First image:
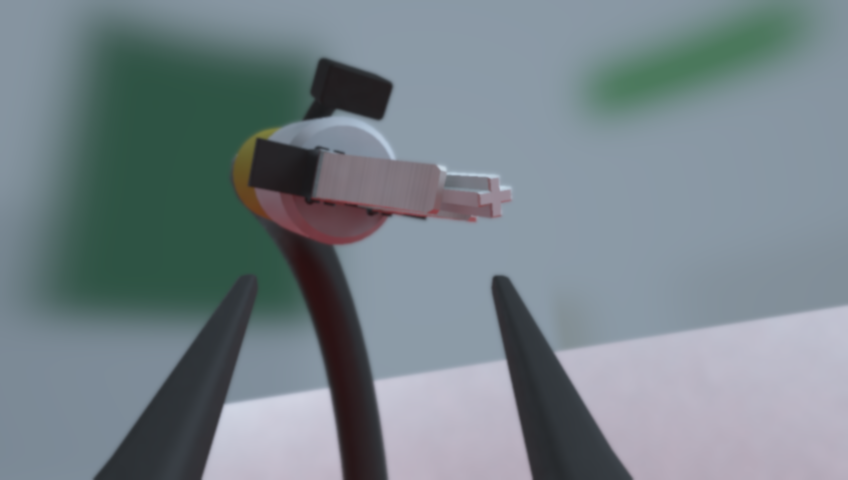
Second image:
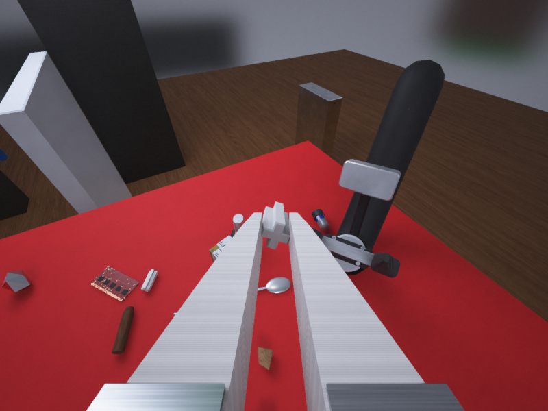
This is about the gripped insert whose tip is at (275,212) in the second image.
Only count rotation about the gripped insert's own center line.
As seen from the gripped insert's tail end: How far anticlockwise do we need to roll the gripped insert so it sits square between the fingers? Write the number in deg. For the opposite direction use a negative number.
19
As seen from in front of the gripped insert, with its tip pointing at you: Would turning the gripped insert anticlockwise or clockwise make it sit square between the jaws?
Clockwise
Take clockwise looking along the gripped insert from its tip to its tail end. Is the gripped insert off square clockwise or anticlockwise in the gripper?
Anticlockwise
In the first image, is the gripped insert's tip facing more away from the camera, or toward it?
Toward
